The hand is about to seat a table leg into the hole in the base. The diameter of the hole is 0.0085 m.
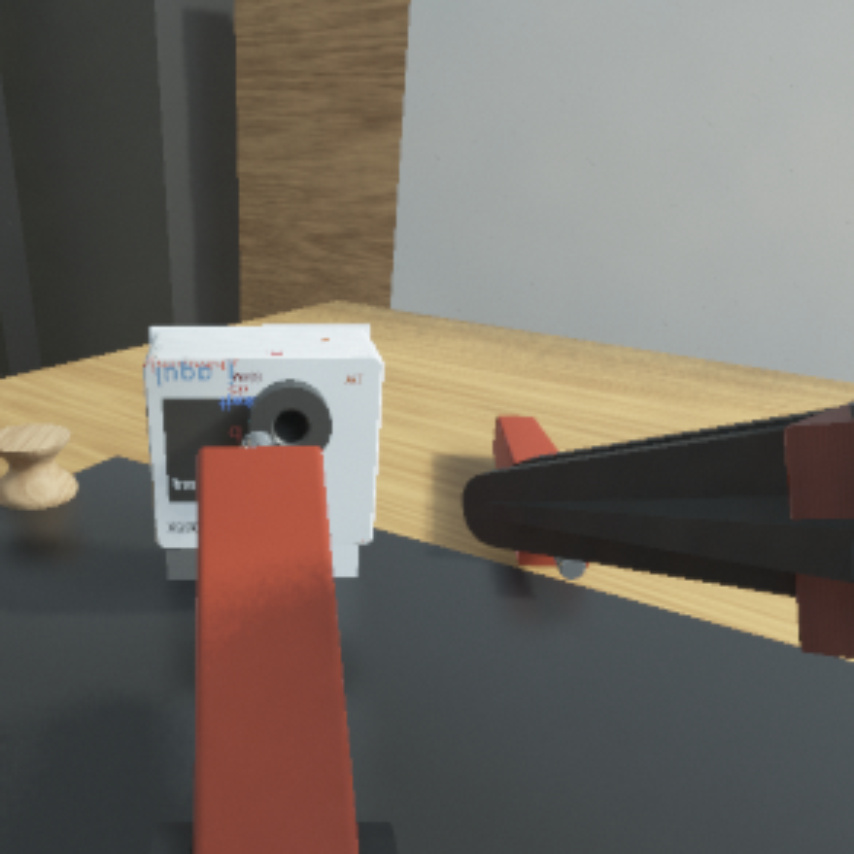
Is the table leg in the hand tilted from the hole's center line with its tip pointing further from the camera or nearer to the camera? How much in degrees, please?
6 deg nearer

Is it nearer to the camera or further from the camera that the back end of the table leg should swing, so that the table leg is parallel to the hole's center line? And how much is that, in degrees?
6 deg nearer

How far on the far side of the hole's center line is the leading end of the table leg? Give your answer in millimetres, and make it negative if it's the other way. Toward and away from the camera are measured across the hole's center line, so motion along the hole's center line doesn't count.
-6.9

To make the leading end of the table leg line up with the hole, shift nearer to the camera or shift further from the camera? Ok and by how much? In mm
6.9 mm further

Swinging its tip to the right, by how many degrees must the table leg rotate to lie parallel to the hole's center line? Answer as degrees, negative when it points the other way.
-1

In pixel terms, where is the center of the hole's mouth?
(290, 428)

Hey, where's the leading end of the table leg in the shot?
(258, 447)

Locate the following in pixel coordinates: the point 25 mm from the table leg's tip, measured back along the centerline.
(260, 506)

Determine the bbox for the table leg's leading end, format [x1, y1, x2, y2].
[240, 431, 276, 463]

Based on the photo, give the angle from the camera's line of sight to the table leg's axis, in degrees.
27

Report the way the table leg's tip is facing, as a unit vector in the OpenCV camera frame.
[-0.03, -0.58, 0.81]

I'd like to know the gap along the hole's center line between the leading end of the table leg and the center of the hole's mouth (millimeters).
29.9

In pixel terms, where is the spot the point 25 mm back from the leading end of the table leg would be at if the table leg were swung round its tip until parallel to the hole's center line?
(261, 493)

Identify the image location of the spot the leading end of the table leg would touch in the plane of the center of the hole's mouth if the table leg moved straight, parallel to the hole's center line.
(255, 405)

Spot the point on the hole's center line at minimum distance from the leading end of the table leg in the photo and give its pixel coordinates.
(298, 472)
